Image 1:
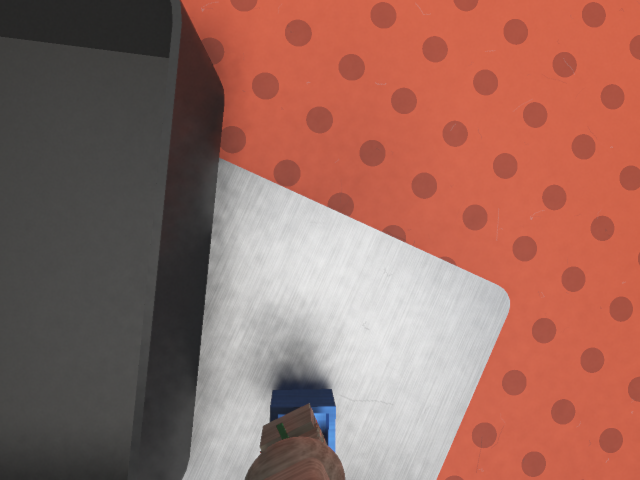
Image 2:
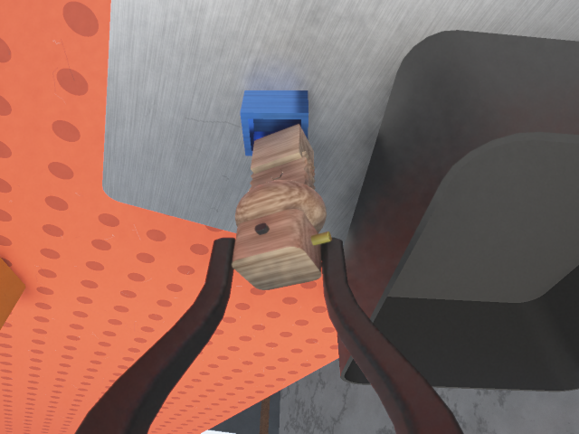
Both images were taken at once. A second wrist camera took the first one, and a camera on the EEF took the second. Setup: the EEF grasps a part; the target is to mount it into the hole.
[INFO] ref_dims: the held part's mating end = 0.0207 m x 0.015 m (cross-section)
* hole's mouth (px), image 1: (302,433)
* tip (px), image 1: (293,429)
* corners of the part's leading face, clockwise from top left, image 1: (264,424), (308,403), (322,434), (278,456)
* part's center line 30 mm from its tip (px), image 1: (294,470)
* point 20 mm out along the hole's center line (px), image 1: (303,461)
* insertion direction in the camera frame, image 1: [-0.08, 0.00, 1.00]
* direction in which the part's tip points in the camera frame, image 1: [-0.09, 0.04, 1.00]
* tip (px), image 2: (284,144)
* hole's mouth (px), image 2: (275,135)
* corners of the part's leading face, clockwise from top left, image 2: (256,139), (298,123), (312,149), (271,162)
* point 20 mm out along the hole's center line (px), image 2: (273,166)
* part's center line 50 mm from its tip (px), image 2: (279,240)
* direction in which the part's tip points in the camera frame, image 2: [0.02, -0.76, 0.65]
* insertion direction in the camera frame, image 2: [0.01, -0.73, 0.68]
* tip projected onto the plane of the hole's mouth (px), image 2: (284,141)
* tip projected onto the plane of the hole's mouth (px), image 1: (293,426)
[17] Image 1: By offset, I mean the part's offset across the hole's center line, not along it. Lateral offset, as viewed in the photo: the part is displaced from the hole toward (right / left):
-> Left
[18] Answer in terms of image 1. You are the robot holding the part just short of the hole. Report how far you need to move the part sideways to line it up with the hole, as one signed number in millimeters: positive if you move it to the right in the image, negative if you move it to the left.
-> +3.8 mm
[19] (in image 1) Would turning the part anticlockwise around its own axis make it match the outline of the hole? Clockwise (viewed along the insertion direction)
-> no
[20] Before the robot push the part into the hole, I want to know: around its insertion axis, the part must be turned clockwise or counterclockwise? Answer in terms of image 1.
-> Clockwise
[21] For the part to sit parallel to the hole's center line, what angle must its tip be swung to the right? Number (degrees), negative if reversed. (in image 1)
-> 0.6
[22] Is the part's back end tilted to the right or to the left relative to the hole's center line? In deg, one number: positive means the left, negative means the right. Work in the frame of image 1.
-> -0.6
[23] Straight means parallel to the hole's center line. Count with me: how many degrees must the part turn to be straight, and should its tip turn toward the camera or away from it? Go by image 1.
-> 2.7 degrees, toward the camera.
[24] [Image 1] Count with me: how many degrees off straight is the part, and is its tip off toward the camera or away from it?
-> 2.7 degrees, away from the camera.
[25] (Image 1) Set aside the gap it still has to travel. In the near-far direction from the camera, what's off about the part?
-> It's too near the camera.
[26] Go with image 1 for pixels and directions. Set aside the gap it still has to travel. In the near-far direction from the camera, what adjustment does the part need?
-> Move it farther from the camera.
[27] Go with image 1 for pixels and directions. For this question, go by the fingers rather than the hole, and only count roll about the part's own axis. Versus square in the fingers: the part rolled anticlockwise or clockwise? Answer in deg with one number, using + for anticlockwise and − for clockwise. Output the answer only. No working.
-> 24.8
